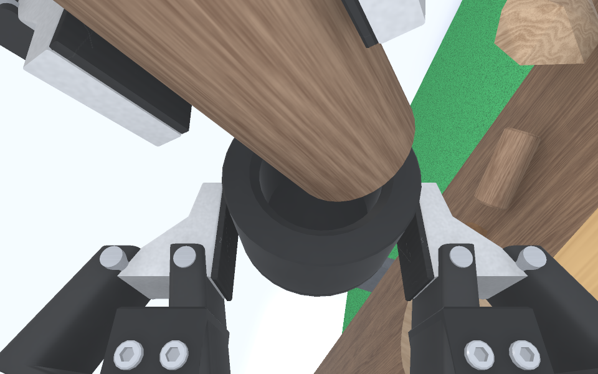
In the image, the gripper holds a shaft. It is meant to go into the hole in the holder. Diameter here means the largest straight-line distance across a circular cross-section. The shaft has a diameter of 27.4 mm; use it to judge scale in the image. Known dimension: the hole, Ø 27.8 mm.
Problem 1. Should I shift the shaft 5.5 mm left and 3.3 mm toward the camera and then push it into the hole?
Not yet. Swing the shaft's rear end 28.9° right and 9.0° away from the camera, pivoting on its tip. Then make that move, and push it straight in.
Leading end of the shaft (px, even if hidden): [350, 143]
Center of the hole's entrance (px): [321, 168]
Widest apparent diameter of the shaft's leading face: 114 px
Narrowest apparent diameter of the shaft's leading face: 88 px
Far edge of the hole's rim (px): [329, 120]
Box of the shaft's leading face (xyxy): [302, 95, 407, 195]
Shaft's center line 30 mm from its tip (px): [269, 44]
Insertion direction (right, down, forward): [0.00, 0.50, 0.87]
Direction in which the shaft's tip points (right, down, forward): [0.50, 0.38, 0.78]
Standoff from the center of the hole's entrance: 6.0 mm
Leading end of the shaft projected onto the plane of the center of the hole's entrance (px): [347, 159]
